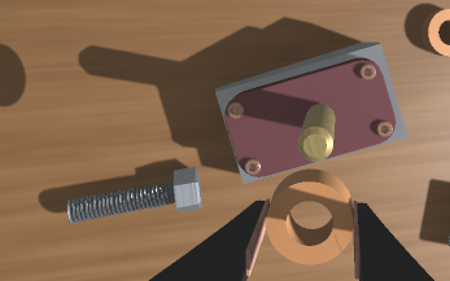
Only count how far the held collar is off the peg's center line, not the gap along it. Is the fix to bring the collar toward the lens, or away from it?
Toward the lens, 11.0 mm.
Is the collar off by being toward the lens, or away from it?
Away from the lens, 11.0 mm.
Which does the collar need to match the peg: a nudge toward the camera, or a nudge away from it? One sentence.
It needs a nudge toward the camera.
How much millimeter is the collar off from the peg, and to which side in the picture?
2.3 mm to the right
